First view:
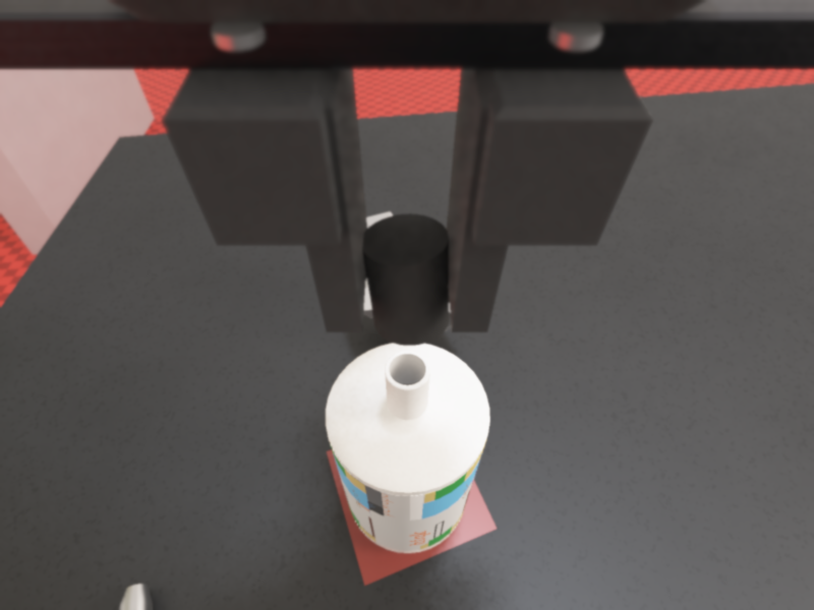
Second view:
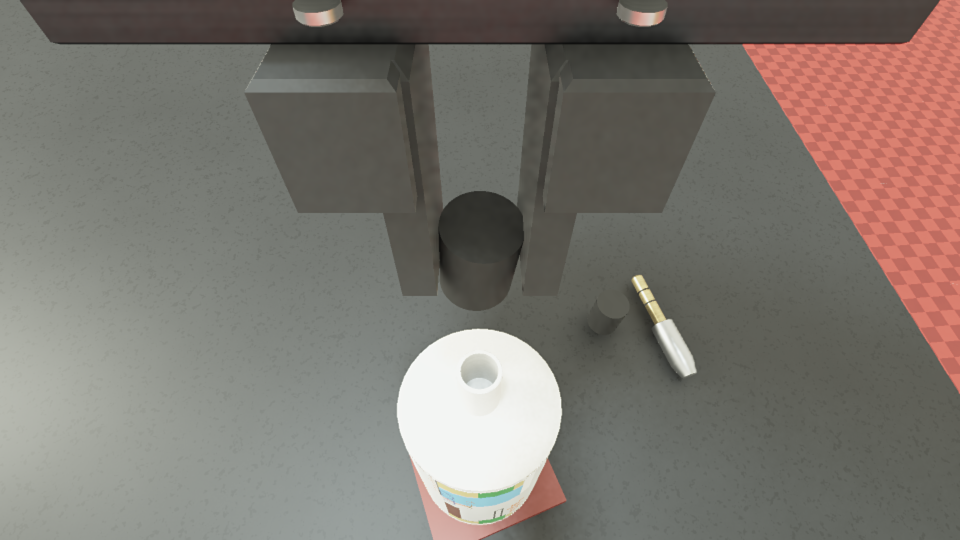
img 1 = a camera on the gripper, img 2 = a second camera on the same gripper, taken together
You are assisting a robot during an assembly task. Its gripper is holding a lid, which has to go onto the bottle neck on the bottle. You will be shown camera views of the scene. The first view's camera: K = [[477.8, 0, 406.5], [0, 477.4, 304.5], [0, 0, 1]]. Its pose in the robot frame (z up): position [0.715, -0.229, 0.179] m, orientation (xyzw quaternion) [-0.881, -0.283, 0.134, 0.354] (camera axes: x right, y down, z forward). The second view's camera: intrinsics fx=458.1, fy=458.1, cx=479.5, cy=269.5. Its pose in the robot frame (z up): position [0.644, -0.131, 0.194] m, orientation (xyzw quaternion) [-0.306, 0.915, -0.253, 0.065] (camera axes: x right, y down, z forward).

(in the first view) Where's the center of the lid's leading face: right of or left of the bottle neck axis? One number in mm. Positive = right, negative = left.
+1
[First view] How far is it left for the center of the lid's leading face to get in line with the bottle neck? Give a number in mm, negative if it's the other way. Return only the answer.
+1
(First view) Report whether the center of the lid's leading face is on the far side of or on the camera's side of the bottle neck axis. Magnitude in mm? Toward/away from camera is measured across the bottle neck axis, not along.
8 mm to the camera's side
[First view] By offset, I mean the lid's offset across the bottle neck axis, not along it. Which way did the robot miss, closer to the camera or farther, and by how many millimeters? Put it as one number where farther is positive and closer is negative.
-8 mm
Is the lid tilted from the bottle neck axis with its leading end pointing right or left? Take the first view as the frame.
Right
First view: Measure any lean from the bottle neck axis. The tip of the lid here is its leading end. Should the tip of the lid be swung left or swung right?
It should be swung left.
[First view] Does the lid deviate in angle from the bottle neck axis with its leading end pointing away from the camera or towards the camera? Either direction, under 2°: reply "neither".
Towards
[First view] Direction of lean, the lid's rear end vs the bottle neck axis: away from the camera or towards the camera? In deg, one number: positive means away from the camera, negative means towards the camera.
+7
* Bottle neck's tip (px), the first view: (407, 369)
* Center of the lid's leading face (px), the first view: (411, 318)
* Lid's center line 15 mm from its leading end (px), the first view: (406, 264)
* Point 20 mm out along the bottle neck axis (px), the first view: (407, 326)
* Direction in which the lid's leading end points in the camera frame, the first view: [0.07, 0.72, 0.69]
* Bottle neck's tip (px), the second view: (479, 370)
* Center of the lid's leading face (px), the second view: (475, 278)
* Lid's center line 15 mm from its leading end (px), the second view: (480, 243)
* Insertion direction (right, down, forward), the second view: [0.00, 0.58, 0.81]
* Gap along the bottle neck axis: 33 mm
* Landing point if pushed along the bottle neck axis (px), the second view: (476, 344)
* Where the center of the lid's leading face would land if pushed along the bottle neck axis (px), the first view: (410, 394)
